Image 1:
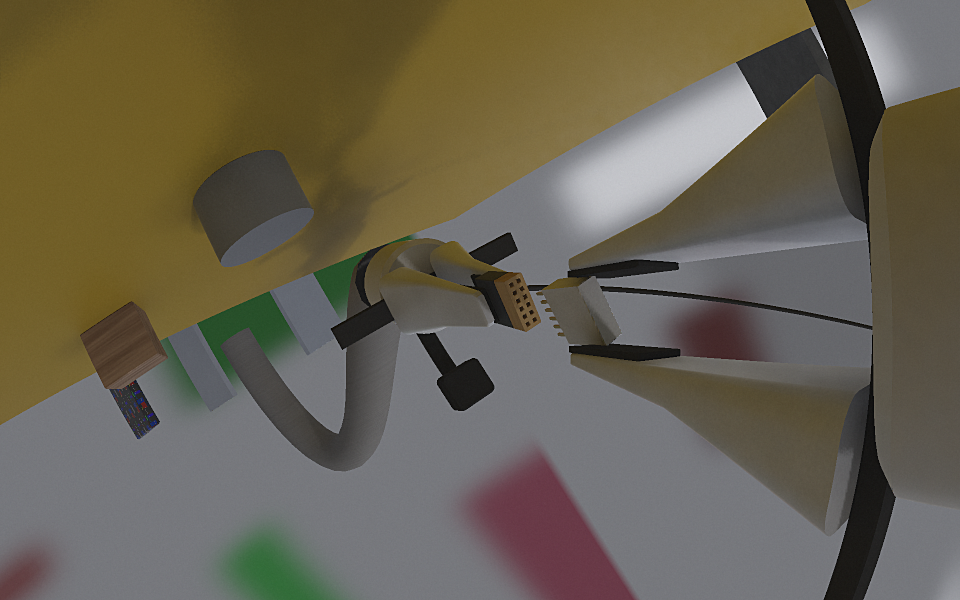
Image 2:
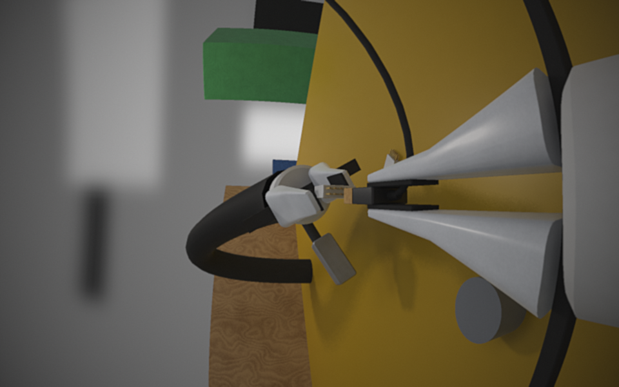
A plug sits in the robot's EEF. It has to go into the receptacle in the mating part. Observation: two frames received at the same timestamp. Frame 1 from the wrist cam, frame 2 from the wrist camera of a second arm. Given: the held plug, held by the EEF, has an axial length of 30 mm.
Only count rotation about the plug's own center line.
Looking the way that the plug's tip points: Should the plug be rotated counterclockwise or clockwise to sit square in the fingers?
Clockwise

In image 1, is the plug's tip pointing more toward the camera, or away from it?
Away

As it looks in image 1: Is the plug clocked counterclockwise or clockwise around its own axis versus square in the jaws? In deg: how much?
30° counterclockwise

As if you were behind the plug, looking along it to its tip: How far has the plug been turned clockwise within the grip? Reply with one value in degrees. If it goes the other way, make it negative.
-30

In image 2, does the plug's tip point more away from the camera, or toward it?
Toward

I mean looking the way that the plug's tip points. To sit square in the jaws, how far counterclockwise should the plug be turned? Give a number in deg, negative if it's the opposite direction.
-30
